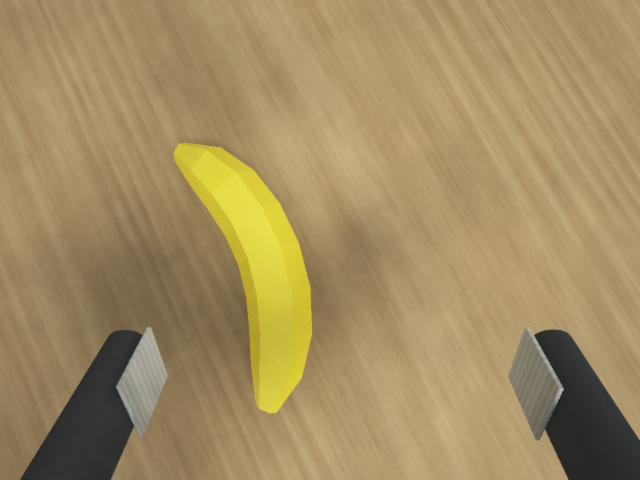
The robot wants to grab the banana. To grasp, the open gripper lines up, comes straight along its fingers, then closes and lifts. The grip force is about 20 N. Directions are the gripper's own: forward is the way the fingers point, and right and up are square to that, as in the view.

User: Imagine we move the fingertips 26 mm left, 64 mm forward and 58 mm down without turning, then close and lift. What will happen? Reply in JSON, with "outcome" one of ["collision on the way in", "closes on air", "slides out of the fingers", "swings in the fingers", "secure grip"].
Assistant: {"outcome": "secure grip"}

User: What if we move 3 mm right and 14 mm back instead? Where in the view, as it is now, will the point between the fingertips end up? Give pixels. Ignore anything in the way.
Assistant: [347, 398]
